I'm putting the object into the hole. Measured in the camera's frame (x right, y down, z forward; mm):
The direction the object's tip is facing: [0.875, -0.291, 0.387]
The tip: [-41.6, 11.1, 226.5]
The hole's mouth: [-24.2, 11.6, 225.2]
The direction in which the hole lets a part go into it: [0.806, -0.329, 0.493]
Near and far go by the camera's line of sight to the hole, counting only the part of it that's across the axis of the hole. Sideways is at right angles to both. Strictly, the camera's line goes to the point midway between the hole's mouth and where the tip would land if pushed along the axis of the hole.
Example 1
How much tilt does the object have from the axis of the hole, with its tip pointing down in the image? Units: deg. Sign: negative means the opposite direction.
3.4
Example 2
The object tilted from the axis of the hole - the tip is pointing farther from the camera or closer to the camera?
Closer
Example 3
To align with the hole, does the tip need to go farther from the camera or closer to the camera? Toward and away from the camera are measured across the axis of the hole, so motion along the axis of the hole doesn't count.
Closer
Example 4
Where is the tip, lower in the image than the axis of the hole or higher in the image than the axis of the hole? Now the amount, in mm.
7 mm higher
